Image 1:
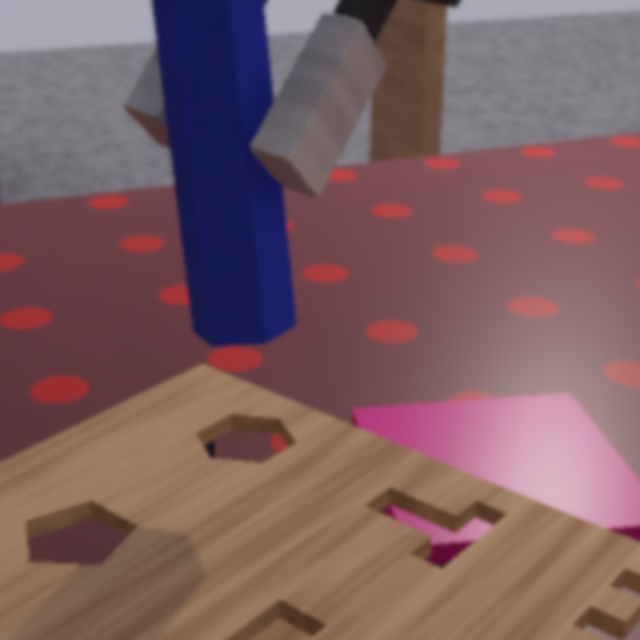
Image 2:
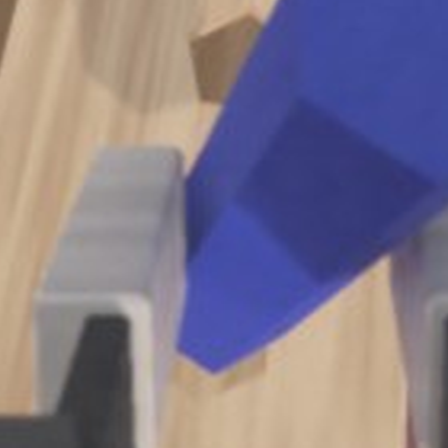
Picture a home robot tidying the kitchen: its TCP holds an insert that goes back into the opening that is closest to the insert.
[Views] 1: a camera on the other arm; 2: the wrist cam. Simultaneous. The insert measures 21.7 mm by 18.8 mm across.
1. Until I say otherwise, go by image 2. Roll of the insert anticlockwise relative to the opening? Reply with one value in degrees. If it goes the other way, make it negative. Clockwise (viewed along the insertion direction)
+6.1

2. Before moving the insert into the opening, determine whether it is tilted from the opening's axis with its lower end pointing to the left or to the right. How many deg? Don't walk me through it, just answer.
Left, 7.2°

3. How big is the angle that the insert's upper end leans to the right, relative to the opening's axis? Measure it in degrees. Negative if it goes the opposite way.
+7.2

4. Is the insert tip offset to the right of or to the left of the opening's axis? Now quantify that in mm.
Right, 0.1 mm

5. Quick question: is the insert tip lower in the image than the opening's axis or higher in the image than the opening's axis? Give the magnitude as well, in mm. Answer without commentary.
0.0 mm
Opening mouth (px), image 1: (245, 437)
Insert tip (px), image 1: (244, 328)
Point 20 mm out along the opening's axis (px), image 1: (245, 353)
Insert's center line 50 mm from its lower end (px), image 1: (217, 88)
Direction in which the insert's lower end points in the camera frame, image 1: [0.09, 0.96, 0.27]
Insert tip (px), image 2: (216, 292)
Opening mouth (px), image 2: (207, 328)
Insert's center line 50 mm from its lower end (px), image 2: (305, 184)
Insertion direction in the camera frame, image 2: [-0.11, 0.47, 0.87]
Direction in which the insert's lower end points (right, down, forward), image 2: [-0.23, 0.46, 0.86]
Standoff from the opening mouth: 25.5 mm
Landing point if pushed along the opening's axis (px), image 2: (208, 328)
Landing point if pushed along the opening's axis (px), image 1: (245, 437)

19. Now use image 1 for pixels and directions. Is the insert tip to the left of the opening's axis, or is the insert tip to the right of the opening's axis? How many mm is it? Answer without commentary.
Left, 0.1 mm
